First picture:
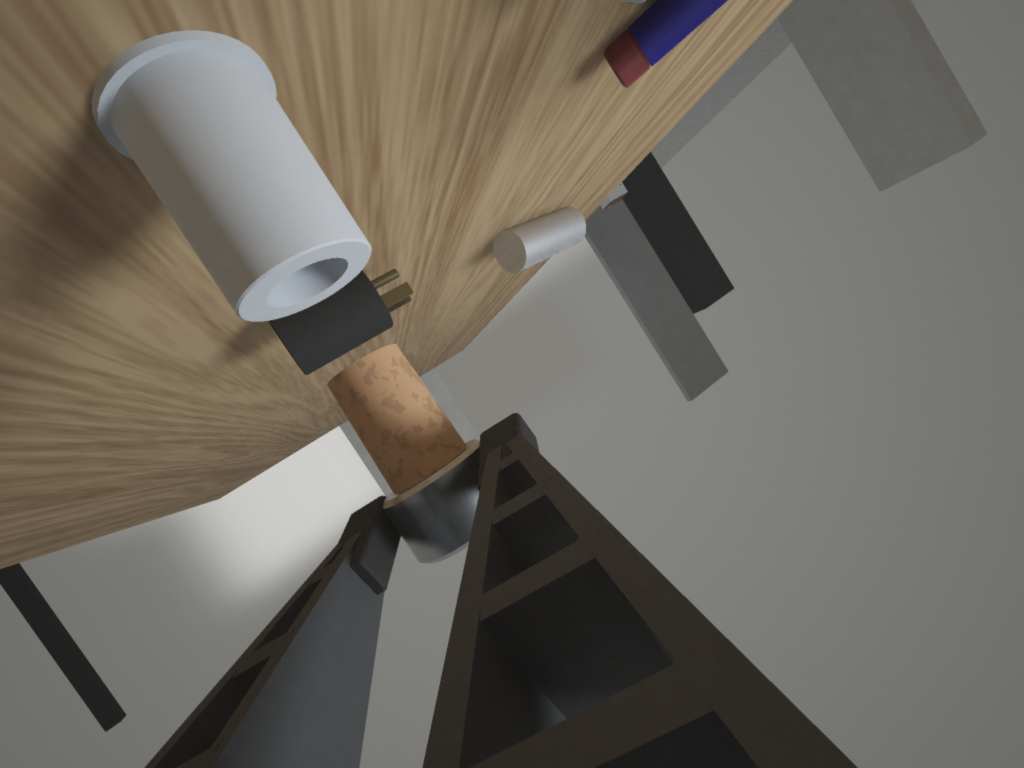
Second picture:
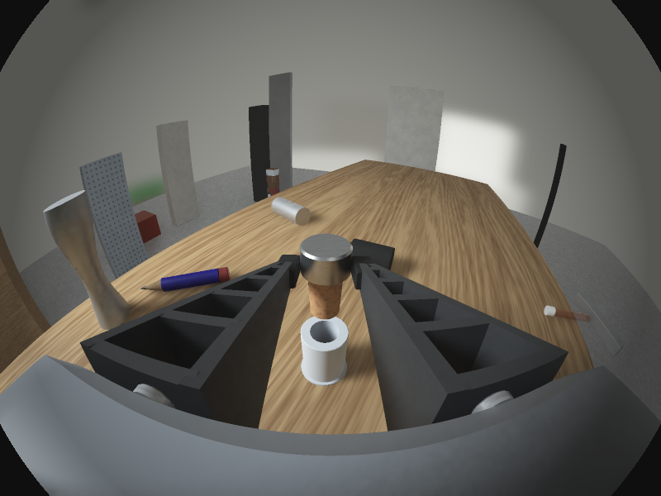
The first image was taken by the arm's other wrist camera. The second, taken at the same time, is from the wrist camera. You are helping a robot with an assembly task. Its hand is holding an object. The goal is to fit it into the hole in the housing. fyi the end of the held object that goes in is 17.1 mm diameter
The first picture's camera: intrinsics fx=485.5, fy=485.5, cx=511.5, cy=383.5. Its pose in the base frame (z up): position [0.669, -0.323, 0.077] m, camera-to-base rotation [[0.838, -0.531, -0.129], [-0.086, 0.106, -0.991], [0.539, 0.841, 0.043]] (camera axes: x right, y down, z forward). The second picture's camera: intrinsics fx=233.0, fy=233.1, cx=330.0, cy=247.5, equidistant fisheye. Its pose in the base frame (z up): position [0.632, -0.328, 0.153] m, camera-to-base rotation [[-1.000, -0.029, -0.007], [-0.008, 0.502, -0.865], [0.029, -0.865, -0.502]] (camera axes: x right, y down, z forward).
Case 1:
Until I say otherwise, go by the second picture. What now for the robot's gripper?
It's lined up and straight, so slide it straight in.
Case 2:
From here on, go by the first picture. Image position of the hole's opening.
(308, 283)
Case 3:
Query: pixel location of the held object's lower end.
(362, 364)
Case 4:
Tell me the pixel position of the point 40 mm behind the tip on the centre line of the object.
(469, 527)
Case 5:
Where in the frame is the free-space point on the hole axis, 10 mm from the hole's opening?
(336, 325)
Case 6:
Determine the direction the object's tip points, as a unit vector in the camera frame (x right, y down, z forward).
[-0.54, -0.84, -0.04]
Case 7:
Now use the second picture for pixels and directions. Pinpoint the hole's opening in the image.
(324, 331)
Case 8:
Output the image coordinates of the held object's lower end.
(324, 308)
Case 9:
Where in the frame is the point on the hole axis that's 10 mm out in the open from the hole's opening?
(324, 320)
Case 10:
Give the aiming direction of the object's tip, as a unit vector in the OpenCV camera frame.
[-0.03, 0.86, 0.50]
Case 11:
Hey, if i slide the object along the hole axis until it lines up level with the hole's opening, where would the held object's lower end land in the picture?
(324, 331)
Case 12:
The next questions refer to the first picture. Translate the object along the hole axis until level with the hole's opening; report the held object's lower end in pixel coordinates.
(308, 282)
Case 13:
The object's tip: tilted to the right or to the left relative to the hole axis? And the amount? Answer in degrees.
0.0°
